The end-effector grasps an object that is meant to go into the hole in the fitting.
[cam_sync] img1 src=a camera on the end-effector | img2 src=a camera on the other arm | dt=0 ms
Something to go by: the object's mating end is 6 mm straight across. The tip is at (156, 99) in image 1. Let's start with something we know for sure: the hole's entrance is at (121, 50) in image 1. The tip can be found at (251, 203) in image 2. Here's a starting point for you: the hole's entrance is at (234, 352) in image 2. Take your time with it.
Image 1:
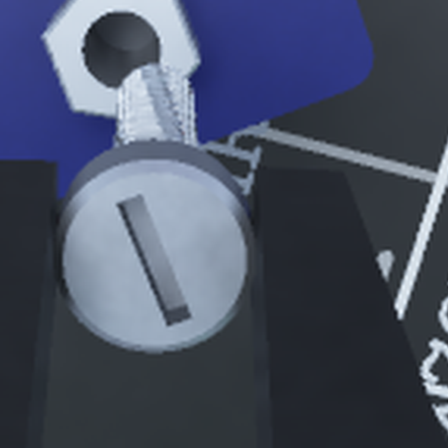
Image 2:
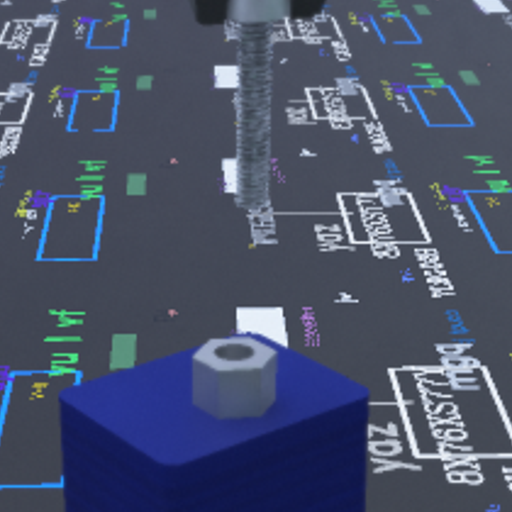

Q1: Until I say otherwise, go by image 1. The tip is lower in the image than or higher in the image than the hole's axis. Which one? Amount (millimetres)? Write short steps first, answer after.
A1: Tip at (156, 99), hole at (121, 50)
Gap along the axis ≈ 27.6 mm
Pushed straight in, it lands at (158, 43)
Its miss has a component of 6.7 px up in the image
Scale that way ≈ 10.63 px/mm
Offset = 6.7 / 10.63 = 0.6 mm
Answer: 0.6 mm higher
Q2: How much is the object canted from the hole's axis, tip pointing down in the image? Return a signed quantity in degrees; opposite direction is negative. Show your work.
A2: Tip at (156, 99)
30 mm back along its center line: (155, 214)
If it were straight, that would be at (153, 195)
The difference has a component of 19.9 px down in the image
At about 16.05 px/mm, that's 19.9 / 16.05 = 1.2 mm
Its rear end leans asin(1.2 / 30) = 2° that way, so its tip points up in the image
Answer: -2
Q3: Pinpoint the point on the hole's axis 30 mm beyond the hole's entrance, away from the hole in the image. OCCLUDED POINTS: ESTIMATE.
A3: (111, 114)
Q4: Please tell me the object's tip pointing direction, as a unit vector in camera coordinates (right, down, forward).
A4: [-0.03, -0.36, 0.93]
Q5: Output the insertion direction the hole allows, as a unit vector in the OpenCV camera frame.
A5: [-0.02, -0.32, 0.95]
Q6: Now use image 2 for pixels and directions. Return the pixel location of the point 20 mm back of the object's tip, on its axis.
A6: (254, 92)
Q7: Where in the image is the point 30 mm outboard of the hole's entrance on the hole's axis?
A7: (234, 193)
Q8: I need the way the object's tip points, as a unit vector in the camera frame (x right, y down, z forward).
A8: [0.00, 0.91, 0.42]
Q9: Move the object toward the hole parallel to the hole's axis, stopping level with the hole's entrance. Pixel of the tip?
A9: (251, 348)
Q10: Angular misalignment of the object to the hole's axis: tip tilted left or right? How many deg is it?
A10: 1° left
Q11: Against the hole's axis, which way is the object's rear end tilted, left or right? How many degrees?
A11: 1° right
